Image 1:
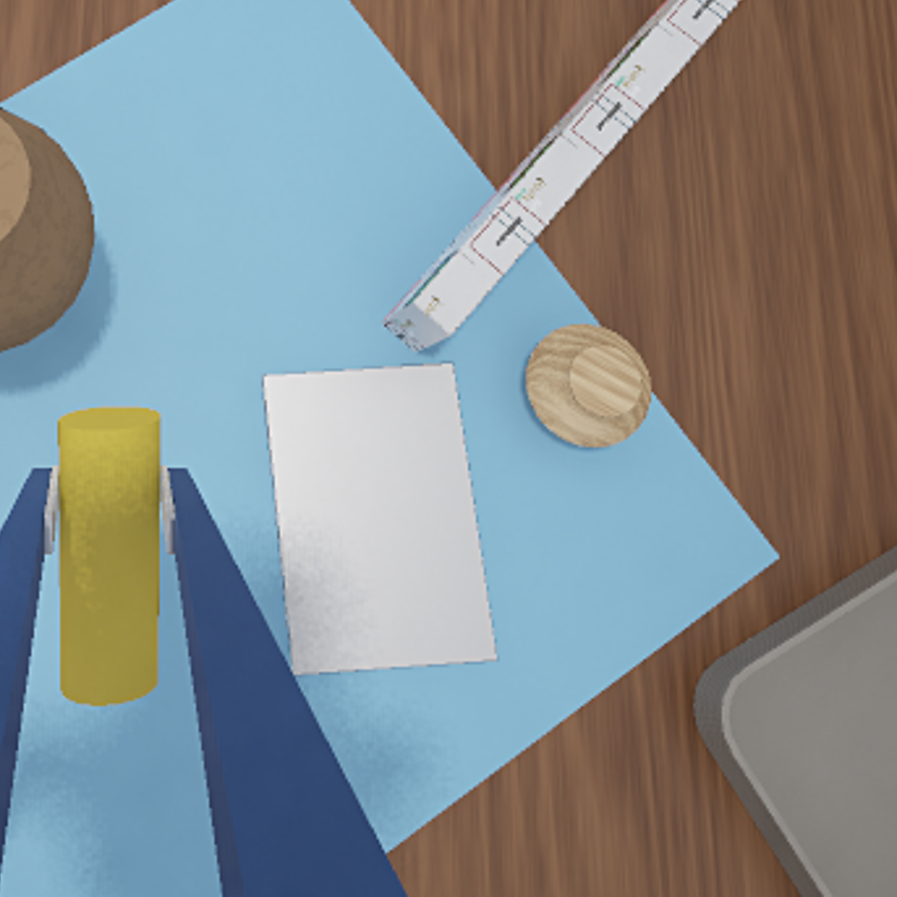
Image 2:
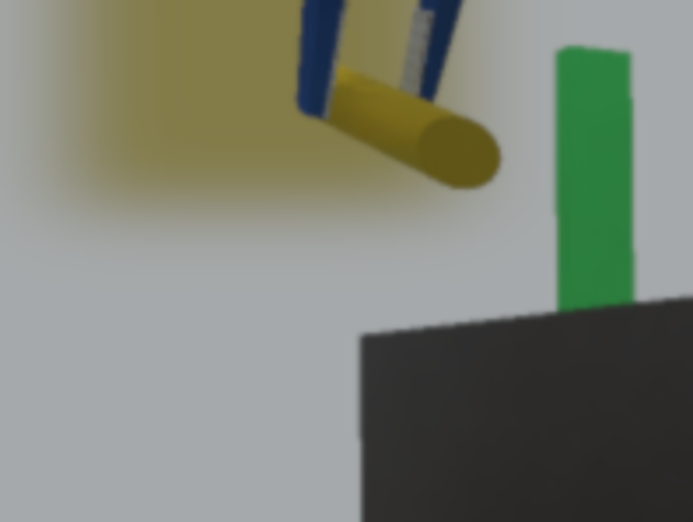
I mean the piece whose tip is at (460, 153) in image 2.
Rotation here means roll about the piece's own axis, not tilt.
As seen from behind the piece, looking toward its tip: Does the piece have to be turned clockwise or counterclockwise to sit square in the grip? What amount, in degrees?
Clockwise, 16°
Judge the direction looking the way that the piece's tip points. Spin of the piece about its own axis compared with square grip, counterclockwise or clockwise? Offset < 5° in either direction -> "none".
Counterclockwise
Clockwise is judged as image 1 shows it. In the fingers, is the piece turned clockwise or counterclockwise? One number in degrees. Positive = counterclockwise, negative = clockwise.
16
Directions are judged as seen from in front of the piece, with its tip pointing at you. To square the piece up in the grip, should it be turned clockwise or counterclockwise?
Counterclockwise
